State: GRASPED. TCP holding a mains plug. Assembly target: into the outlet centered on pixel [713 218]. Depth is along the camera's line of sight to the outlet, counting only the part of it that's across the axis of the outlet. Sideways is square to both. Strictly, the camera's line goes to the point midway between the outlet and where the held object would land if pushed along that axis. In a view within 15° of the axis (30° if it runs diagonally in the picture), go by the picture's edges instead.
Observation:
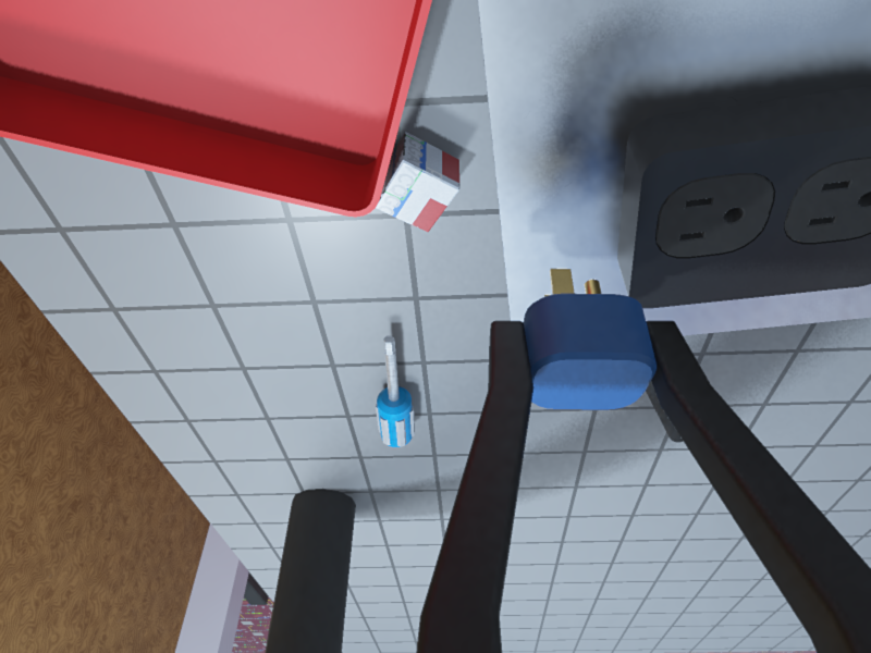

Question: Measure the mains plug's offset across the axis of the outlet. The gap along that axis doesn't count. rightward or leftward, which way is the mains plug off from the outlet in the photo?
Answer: leftward

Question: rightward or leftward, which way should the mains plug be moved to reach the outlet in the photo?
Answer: rightward

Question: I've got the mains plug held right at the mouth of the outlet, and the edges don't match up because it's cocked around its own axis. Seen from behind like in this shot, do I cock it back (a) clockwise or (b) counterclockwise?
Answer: b

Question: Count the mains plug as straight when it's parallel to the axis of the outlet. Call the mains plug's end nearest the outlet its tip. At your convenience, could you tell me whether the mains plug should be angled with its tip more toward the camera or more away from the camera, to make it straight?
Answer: Away

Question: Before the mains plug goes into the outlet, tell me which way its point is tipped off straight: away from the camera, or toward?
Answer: Toward

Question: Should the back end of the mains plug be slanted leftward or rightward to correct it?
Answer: It should be slanted rightward.

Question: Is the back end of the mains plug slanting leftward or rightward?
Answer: It slants leftward.
